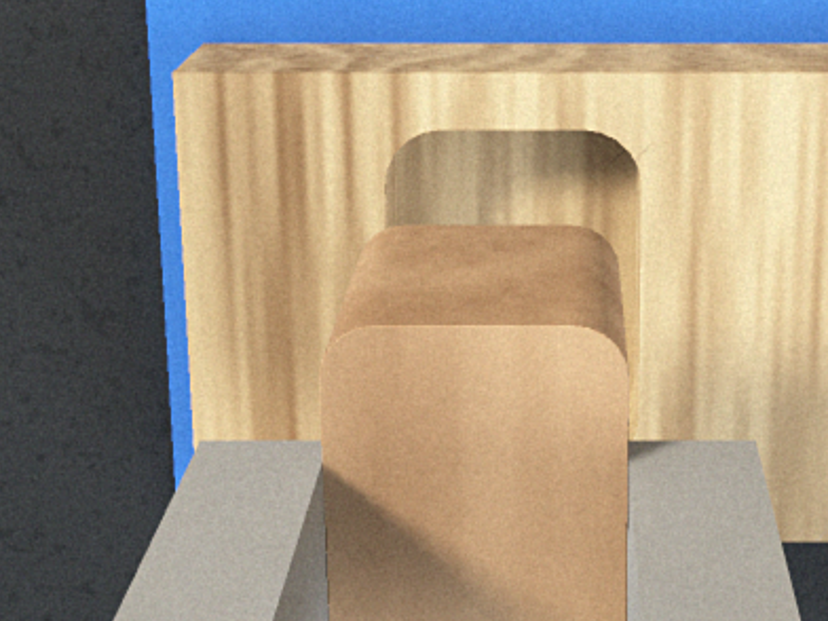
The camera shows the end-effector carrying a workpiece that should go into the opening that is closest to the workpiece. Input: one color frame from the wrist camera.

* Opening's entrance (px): (514, 304)

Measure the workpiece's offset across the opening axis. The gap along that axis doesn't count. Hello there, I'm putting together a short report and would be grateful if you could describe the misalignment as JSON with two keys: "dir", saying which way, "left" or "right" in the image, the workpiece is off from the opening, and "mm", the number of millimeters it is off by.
{"dir": "left", "mm": 1.5}

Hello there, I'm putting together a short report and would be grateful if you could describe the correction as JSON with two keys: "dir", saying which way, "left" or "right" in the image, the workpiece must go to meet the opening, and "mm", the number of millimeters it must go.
{"dir": "right", "mm": 1.5}
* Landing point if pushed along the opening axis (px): (501, 299)
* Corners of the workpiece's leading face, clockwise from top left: (355, 224), (619, 224), (616, 580), (367, 580)
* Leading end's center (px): (490, 407)

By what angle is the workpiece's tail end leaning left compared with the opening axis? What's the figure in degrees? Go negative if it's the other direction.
0
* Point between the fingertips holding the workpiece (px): (480, 518)
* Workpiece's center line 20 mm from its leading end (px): (478, 513)
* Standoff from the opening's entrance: 28.3 mm
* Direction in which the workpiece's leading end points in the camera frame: [0.00, -0.23, 0.97]
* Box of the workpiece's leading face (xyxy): [355, 224, 619, 580]

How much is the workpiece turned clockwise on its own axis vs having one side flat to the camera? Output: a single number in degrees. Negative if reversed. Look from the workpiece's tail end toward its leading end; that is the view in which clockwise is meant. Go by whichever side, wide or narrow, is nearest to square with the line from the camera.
-6
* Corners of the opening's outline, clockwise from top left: (383, 129), (642, 129), (638, 469), (392, 469)
